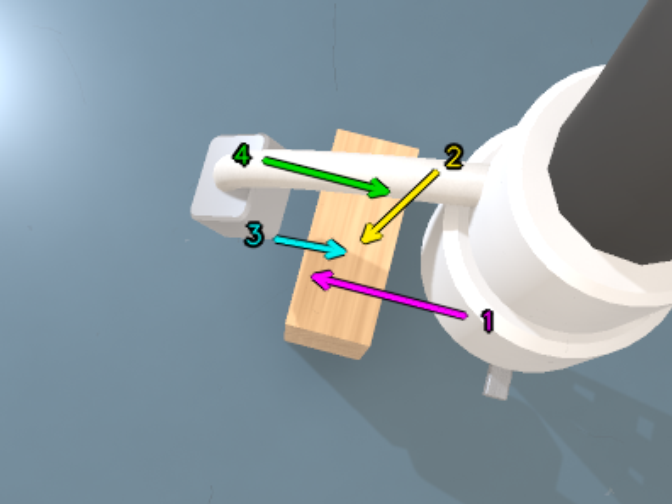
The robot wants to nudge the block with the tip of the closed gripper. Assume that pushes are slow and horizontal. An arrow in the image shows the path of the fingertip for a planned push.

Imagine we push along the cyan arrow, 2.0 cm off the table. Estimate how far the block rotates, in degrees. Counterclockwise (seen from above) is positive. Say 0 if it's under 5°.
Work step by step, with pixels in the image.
The push goes from (276, 239) to (342, 251).
In the image, it goes mostly right.
The center of mass is at (348, 249).
The push's line passes through the center of mass.
Pushing right, through the center of mass, slides it with almost no turn.
Answer: 0
